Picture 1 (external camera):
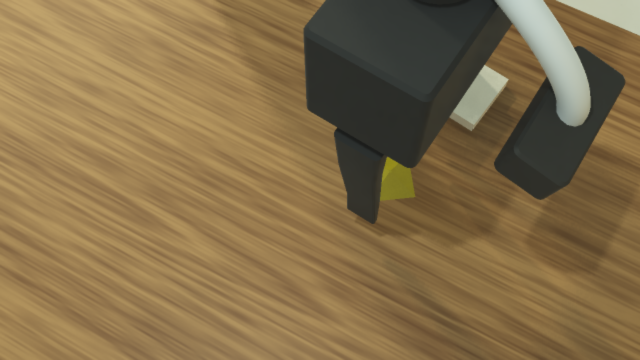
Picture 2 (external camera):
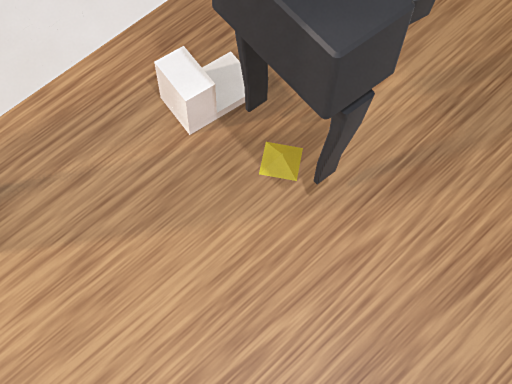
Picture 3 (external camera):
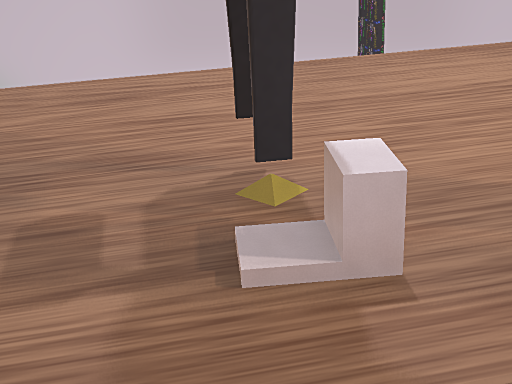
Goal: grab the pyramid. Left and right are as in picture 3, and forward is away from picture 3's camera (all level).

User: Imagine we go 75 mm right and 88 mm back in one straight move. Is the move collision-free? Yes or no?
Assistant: No
